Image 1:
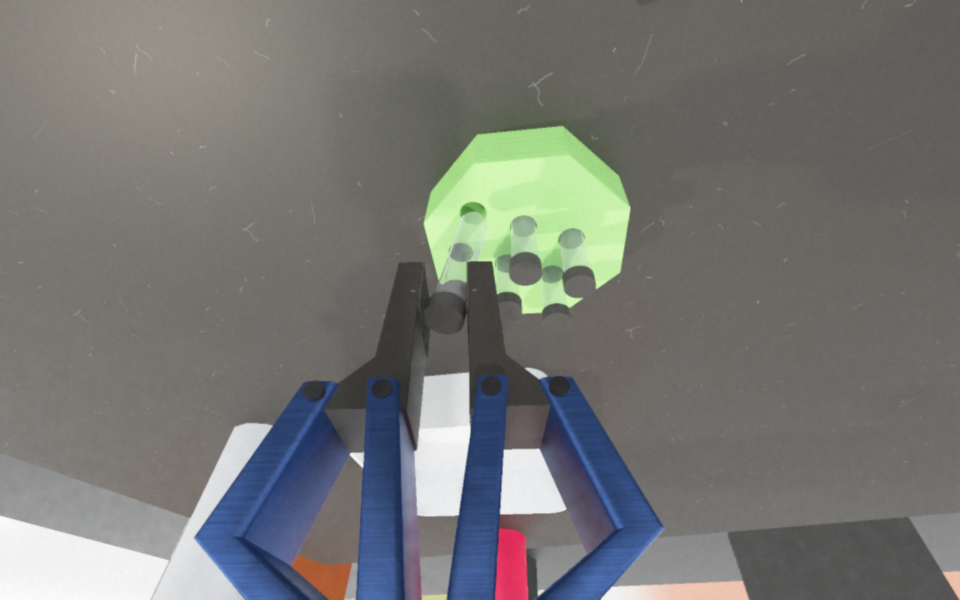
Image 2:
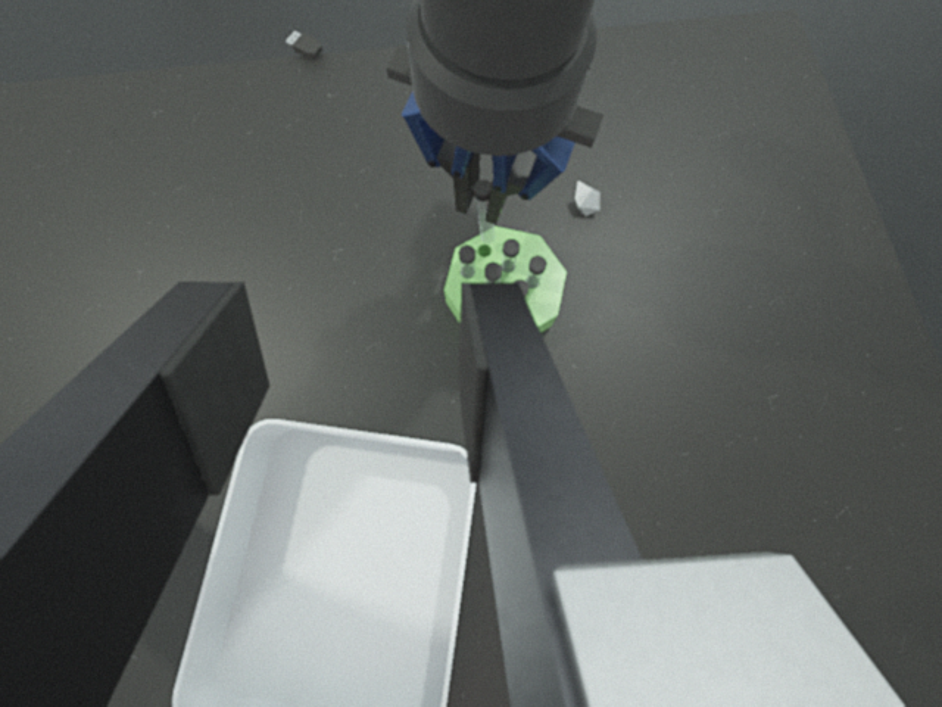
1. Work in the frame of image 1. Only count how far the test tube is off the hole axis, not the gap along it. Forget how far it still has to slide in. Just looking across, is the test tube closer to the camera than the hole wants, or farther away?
closer

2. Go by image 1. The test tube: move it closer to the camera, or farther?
Farther

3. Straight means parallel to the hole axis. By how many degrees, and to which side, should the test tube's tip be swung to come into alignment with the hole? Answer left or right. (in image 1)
7 degrees, left

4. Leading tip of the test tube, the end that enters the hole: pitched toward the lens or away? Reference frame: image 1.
Away

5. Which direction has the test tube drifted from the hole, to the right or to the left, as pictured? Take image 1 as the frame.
It has drifted to the right.

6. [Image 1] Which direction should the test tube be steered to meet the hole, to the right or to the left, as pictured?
It should be steered to the left.
